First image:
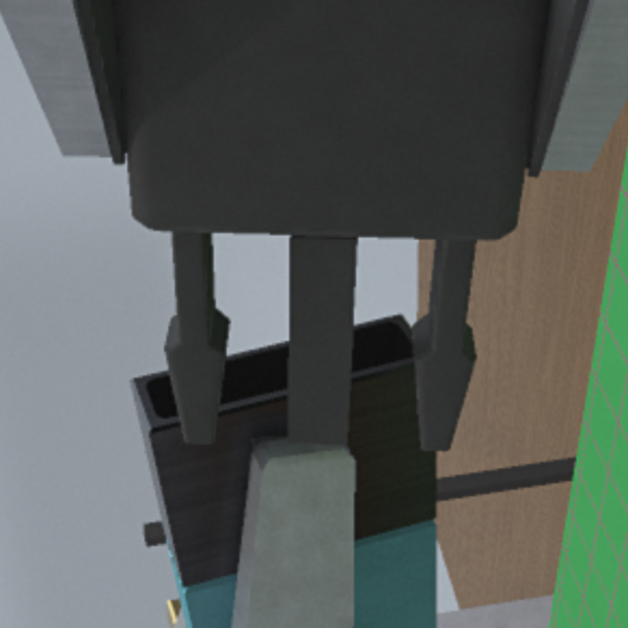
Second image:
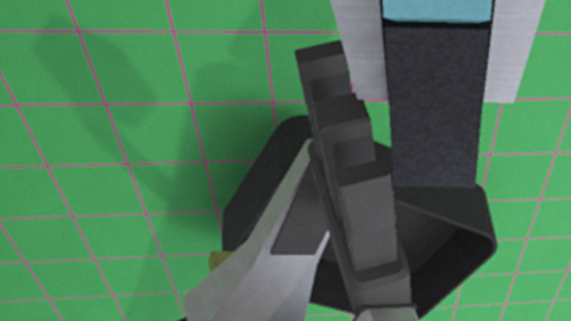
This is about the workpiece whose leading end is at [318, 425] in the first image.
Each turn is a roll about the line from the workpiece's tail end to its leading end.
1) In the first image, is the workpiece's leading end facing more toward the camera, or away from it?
Away
